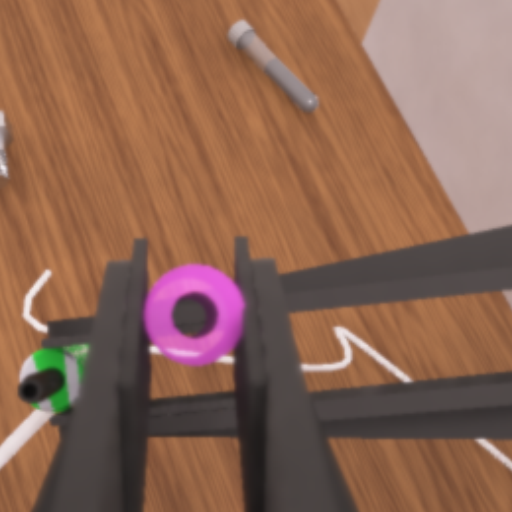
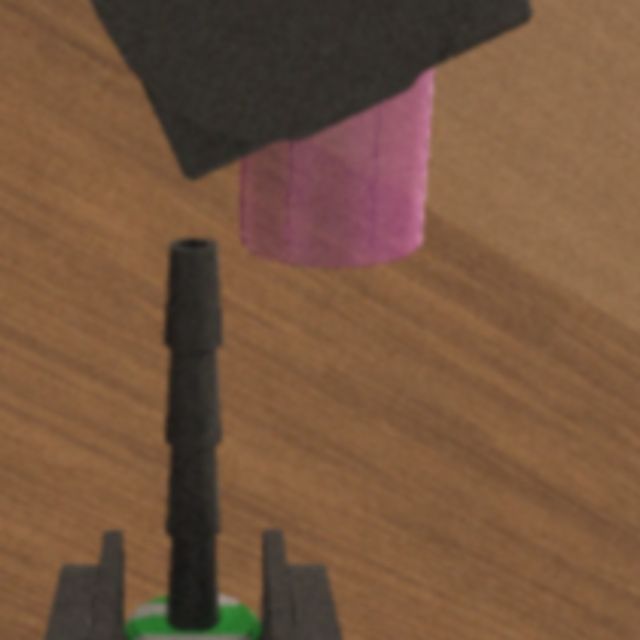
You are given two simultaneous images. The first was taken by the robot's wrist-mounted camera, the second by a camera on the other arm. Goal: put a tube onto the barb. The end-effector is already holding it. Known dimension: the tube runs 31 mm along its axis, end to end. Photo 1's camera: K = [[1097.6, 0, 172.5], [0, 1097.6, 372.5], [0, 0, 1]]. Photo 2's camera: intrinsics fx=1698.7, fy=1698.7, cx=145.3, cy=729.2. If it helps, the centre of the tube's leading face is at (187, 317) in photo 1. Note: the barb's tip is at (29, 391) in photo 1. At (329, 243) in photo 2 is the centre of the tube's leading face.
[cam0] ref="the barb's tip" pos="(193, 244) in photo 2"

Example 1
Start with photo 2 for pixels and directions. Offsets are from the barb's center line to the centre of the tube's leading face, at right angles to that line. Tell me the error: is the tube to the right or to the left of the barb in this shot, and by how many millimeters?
To the right, 8.2 millimeters
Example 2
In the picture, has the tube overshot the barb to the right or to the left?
It has overshot to the right.
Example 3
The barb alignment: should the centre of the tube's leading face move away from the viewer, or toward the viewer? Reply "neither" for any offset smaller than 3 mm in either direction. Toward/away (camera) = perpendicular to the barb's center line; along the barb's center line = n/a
Away
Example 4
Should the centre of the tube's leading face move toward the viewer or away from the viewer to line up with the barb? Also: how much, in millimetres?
21.4 mm away
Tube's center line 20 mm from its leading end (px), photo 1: (192, 316)
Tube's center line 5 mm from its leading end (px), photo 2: (333, 149)
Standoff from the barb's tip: 6.2 mm
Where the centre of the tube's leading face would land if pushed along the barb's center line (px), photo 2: (324, 353)
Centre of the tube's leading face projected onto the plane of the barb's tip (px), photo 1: (186, 318)
